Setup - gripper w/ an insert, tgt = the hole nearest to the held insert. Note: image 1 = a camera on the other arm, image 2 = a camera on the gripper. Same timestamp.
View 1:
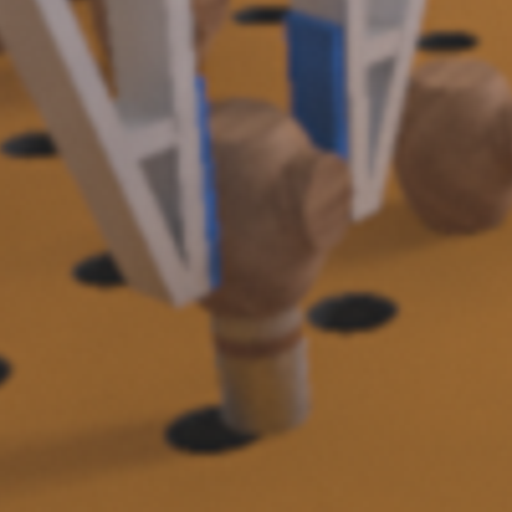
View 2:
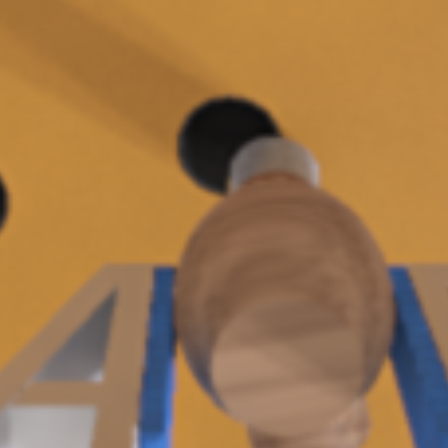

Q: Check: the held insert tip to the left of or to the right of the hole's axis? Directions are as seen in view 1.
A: Right

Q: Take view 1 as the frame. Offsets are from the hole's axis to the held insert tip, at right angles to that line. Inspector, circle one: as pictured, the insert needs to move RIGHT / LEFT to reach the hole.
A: Left
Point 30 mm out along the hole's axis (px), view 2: (229, 275)
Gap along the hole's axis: 0.6 mm

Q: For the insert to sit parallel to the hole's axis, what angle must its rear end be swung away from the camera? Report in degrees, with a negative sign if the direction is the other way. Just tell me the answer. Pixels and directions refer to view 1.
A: 1.2

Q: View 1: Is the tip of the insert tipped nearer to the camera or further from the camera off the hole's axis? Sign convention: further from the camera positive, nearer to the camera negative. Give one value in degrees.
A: 1.2
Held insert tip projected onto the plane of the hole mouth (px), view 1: (268, 419)
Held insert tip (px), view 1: (267, 414)
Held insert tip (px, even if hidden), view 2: (274, 177)
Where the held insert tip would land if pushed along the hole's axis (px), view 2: (274, 175)
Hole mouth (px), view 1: (216, 428)
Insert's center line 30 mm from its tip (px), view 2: (284, 323)

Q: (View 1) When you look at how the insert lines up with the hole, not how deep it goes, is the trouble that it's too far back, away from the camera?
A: Yes
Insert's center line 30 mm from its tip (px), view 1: (238, 175)
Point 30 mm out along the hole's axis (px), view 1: (182, 185)
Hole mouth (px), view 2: (229, 146)

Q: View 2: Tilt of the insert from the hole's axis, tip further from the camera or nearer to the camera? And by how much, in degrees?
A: Nearer, 0.9°

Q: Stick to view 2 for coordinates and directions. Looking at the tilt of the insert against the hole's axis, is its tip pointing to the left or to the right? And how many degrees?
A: Right, 0.8°
